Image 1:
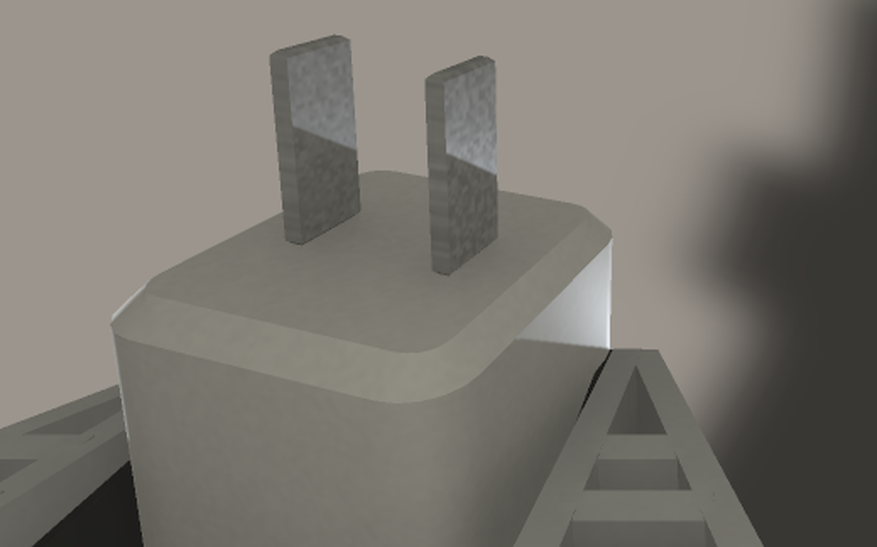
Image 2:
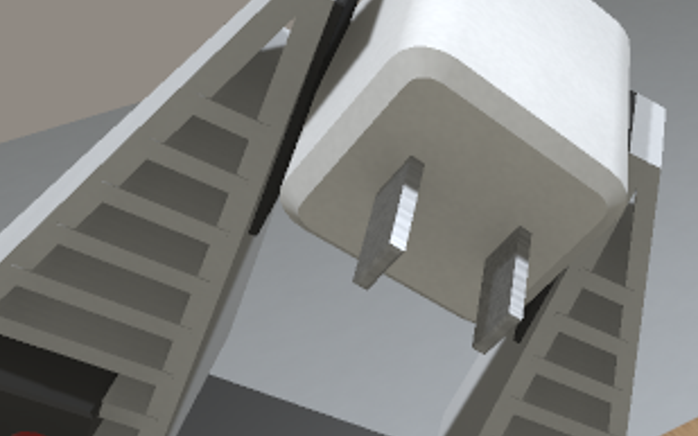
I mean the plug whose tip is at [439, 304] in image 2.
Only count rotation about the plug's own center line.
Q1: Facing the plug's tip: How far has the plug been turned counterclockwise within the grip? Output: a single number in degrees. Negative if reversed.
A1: -14
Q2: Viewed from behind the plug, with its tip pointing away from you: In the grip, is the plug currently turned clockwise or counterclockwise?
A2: counterclockwise
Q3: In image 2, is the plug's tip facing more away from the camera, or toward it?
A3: toward
